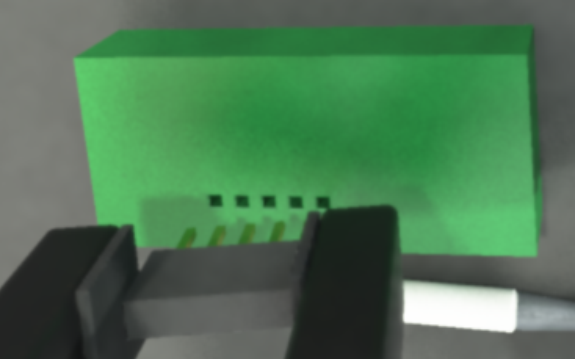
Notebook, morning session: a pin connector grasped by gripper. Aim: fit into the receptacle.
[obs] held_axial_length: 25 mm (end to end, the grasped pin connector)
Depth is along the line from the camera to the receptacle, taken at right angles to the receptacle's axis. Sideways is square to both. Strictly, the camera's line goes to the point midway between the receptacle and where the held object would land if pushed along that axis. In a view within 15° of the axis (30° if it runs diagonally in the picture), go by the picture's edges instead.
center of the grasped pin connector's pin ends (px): (250, 227)
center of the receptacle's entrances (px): (268, 202)
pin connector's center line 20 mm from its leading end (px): (223, 295)
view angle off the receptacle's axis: 36 degrees
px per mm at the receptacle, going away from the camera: 4.9
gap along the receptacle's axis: 7.0 mm
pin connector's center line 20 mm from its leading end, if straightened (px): (200, 299)
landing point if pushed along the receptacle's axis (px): (265, 206)
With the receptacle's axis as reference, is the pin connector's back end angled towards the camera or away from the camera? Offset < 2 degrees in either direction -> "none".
towards
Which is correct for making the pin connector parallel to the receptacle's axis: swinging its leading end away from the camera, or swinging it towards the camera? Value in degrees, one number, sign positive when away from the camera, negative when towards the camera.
-7
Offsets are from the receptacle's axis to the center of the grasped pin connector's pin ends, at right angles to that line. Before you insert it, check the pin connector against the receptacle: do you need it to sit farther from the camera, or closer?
Closer
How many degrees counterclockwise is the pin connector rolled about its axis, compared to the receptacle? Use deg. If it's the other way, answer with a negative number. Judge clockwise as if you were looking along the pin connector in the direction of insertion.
0
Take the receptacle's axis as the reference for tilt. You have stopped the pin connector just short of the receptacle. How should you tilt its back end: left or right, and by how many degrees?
Left, 7°
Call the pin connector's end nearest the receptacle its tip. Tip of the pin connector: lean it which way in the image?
Right
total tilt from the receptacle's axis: 10 degrees
